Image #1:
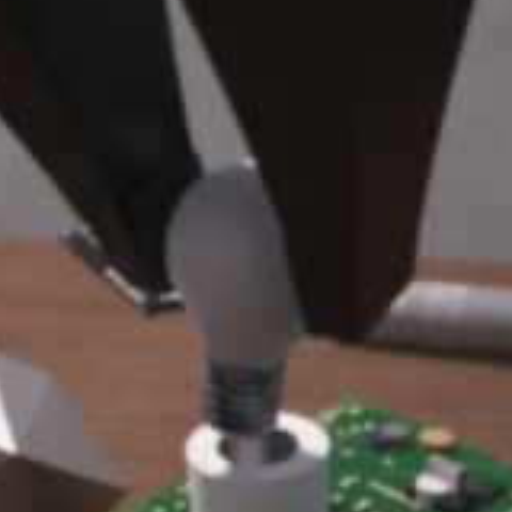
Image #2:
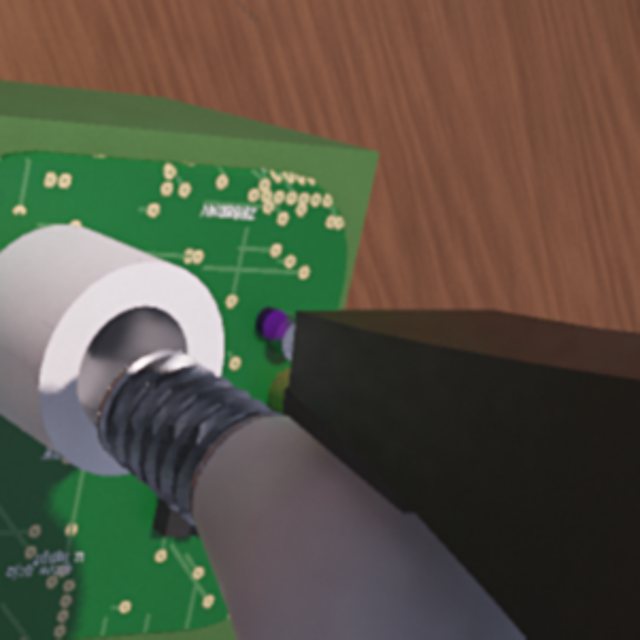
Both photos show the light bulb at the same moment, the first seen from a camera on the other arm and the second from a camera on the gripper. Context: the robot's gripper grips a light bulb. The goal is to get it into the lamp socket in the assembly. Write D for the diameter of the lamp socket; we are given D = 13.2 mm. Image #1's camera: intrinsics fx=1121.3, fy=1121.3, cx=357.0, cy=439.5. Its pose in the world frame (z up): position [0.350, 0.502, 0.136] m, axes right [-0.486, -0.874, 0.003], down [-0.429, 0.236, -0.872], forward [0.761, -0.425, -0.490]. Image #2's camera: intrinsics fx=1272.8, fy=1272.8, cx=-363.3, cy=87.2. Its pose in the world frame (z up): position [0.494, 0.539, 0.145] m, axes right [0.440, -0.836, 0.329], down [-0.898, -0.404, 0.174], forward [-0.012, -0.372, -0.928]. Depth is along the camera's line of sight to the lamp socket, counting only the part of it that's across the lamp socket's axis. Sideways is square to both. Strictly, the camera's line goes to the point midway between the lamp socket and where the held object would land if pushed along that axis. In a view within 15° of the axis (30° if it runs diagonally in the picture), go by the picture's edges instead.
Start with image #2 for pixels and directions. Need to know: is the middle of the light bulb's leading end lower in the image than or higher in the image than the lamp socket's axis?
Lower

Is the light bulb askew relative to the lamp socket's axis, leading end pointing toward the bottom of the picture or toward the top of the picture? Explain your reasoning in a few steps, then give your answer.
Leading end at (146, 403)
30 mm back along its center line: (451, 628)
If it were straight, that would be at (449, 578)
The difference has a component of 43.4 px toward the bottom of the picture
At about 14.33 px/mm, that's 43.4 / 14.33 = 3.0 mm
Its back end leans asin(3.0 / 30) = 6° that way, so its leading end points toward the top of the picture
Final answer: Up

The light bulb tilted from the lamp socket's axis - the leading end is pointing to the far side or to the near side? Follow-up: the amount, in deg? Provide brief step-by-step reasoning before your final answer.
Leading end at (146, 403)
30 mm back along its center line: (451, 628)
If it were straight, that would be at (449, 578)
The difference has a component of 31.1 px to the far side
At about 9.28 px/mm, that's 31.1 / 9.28 = 3.4 mm
Its back end leans asin(3.4 / 30) = 7° that way, so its leading end points to the near side
Final answer: 7° to the near side

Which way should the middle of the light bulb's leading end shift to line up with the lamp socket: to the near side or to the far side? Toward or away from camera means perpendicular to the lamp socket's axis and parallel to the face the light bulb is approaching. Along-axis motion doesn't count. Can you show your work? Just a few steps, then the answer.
Image #2: leading end at (146, 403), lamp socket at (133, 370)
Image #1: leading end at (239, 418), lamp socket at (258, 445)
Let g be the gap along the axis, d the offset away from image #2's camera, and s the offset downward in image #2
s ≈ 2.2 mm
In image #2 it looks 2.2 mm out along the axis: 0.72 g + 0.69 d - 0.01 s = 2.2
In image #1 it looks -2.6 mm across the axis (right is positive): 0.94 d + 0.34 s = -2.6
Solving: g = 6.5 mm, d = -3.6 mm
Final answer: Far side
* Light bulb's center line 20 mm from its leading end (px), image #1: (252, 296)
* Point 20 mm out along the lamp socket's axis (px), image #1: (252, 325)
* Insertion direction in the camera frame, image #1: [0.00, 0.87, 0.49]
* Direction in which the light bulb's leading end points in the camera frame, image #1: [-0.15, 0.84, 0.52]
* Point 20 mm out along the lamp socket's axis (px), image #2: (301, 462)
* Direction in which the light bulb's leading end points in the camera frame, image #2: [-0.37, -0.31, 0.88]
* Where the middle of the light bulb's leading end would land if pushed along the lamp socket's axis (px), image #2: (98, 376)
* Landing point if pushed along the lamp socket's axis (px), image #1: (241, 456)
